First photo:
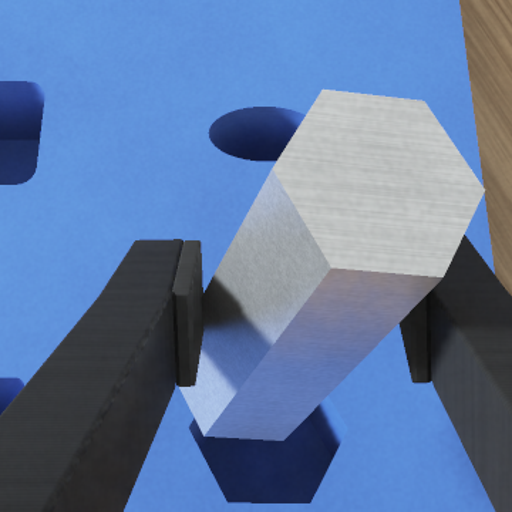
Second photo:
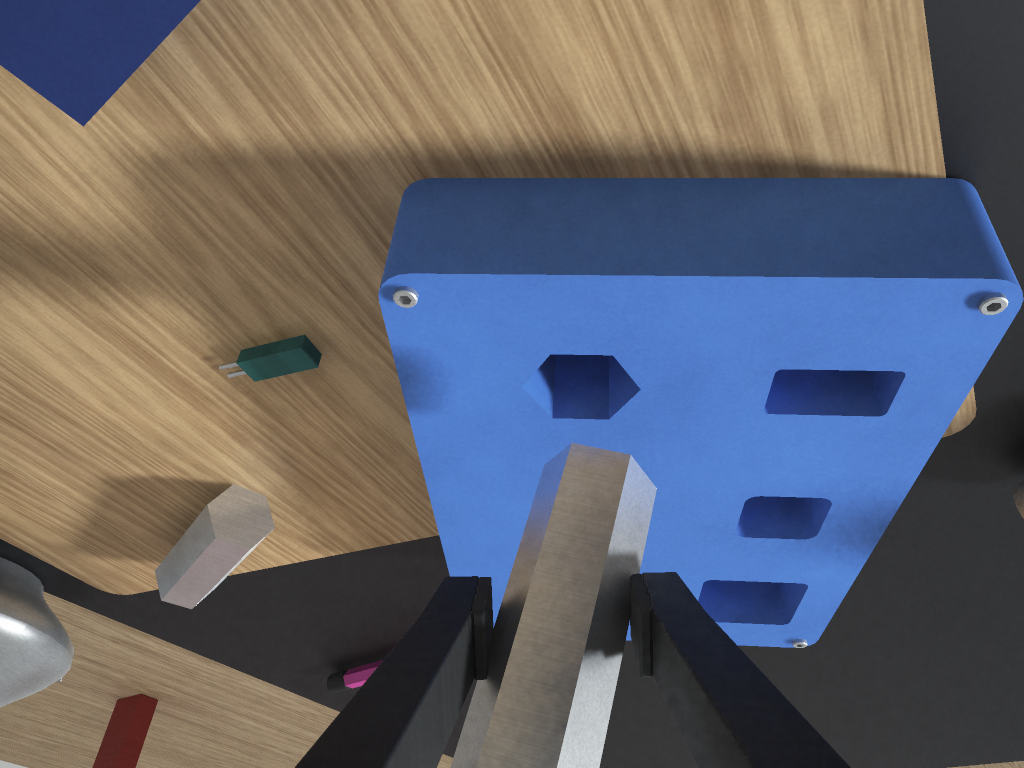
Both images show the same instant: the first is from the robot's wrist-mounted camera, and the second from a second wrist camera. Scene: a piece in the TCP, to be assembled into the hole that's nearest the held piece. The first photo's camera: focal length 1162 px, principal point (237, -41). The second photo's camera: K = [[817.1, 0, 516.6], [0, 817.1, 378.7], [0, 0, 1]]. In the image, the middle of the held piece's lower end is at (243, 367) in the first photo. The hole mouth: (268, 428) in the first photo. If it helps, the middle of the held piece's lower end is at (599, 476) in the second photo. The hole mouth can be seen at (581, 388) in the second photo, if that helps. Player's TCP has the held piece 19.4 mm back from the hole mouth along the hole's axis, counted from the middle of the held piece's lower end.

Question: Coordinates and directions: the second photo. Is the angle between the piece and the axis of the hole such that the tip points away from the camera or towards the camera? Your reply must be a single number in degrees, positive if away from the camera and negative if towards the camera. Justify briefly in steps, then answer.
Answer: If it were straight, the piece would be seen about 58° from end-on
It's seen about 58° from end-on
Its back end leans 58 - 58 = 0°
So: 0
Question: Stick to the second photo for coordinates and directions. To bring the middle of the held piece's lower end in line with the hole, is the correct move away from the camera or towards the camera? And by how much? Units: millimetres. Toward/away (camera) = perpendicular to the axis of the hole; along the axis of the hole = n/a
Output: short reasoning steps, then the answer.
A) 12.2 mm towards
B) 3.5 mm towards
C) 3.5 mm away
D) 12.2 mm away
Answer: The second photo: tip at (599, 476), hole at (581, 388)
The first photo: tip at (243, 367), hole at (268, 428)
Let g be the gap along the axis, d the offset away from the second photo's camera, and s the offset to the right in the second photo
s ≈ 4.0 mm
In the second photo it looks 17.3 mm out along the axis: 0.78 g + 0.62 d - 0.01 s = 17.3
In the first photo it looks 7.7 mm out along the axis: 0.25 g + 0.96 d - 0.13 s = 7.7
Solving: g = 19.5 mm, d = 3.5 mm
So: B
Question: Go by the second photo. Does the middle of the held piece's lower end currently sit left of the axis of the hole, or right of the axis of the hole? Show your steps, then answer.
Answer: Tip at (599, 476), hole at (581, 388)
Gap along the axis ≈ 19.4 mm
Pushed straight in, it lands at (600, 399)
Its miss has a component of 19.2 px right
Scale that way ≈ 4.76 px/mm
Offset = 19.2 / 4.76 = 4.0 mm
So: Right
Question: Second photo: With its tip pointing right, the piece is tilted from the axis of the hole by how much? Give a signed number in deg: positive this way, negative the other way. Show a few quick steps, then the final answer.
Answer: Tip at (599, 476)
50 mm back along its center line: (533, 733)
If it were straight, that would be at (598, 743)
The difference has a component of 65.7 px left
At about 6.26 px/mm, that's 65.7 / 6.26 = 10.5 mm
Its back end leans asin(10.5 / 50) = 12° that way, so its tip points right
So: 12
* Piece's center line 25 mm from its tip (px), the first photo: (287, 307)
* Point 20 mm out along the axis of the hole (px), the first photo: (272, 390)
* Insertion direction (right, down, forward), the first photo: [-0.01, 0.59, 0.81]
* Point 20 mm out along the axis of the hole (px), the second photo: (579, 469)
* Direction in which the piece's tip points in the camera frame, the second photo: [0.27, -0.76, 0.59]
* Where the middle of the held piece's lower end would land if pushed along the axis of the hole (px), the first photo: (242, 405)
